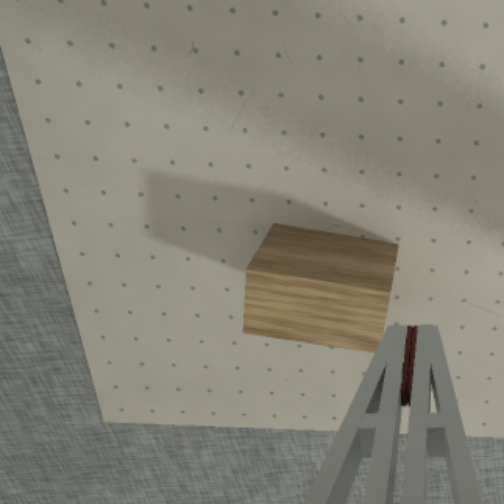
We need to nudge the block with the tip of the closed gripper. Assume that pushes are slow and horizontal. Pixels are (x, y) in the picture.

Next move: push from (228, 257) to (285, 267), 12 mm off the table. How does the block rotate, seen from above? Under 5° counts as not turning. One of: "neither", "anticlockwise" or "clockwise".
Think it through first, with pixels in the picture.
In the picture, it goes mostly right.
The center of mass is at (324, 286). Projected to the push's height, it's at (329, 273).
The push's line passes through the center of mass.
Pushing right, through the center of mass, slides it with almost no turn.
Answer: neither
